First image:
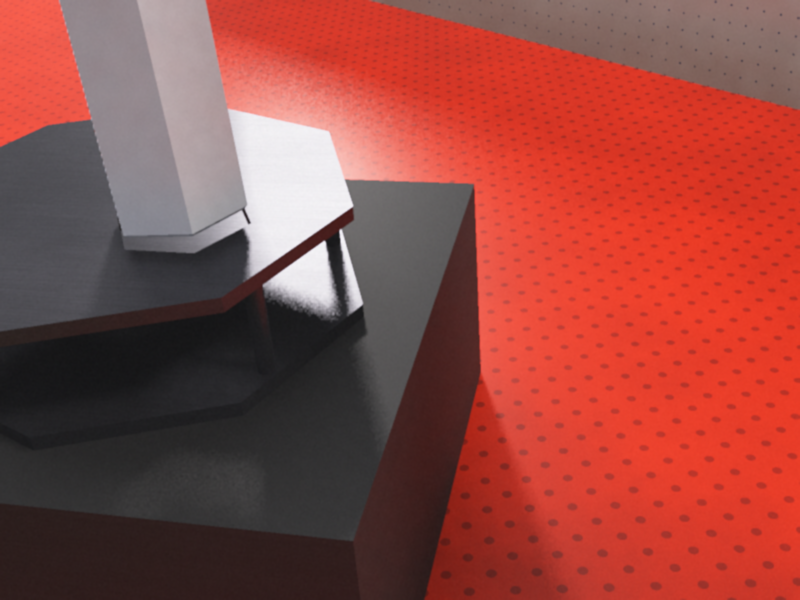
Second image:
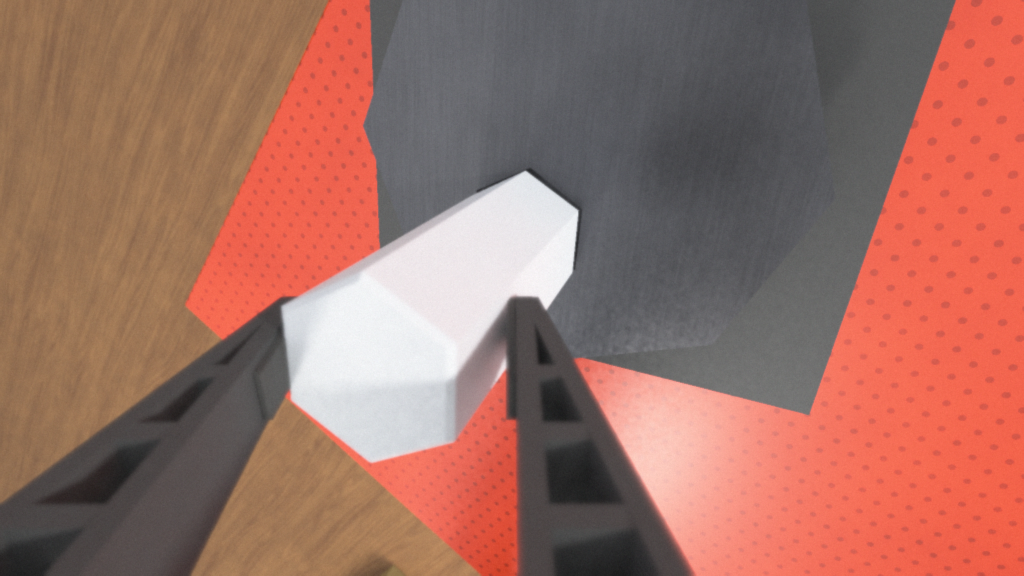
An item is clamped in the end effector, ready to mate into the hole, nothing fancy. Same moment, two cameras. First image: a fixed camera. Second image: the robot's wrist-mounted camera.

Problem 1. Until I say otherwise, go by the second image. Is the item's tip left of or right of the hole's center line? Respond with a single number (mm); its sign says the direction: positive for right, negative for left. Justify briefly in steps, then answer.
Tip at (522, 232), hole at (525, 229)
Gap along the axis ≈ 2.8 mm
Pushed straight in, it lands at (525, 230)
Its miss has a component of 0.3 px right
Scale that way ≈ 3.11 px/mm
Offset = 0.3 / 3.11 = 0.1 mm
Answer: 0.1

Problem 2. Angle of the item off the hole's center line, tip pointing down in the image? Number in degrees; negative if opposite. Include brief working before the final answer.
Tip at (522, 232)
50 mm back along its center line: (456, 292)
If it were straight, that would be at (449, 302)
The difference has a component of 11.1 px up in the image
At about 3.9 px/mm, that's 11.1 / 3.9 = 2.8 mm
Its back end leans asin(2.8 / 50) = 3° that way, so its tip points down in the image
Answer: 3

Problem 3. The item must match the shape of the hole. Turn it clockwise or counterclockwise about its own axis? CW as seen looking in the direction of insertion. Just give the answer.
Clockwise
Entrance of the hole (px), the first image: (183, 220)
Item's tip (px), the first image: (181, 211)
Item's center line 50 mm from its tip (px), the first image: (137, 27)
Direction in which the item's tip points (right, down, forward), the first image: [0.12, 0.87, 0.49]
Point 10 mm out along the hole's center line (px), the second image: (514, 240)
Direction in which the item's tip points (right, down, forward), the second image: [0.32, -0.35, 0.88]
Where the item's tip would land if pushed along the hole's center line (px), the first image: (183, 220)

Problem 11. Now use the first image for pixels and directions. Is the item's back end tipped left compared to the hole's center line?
Yes

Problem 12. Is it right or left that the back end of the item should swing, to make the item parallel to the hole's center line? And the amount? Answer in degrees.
Right, 2 degrees
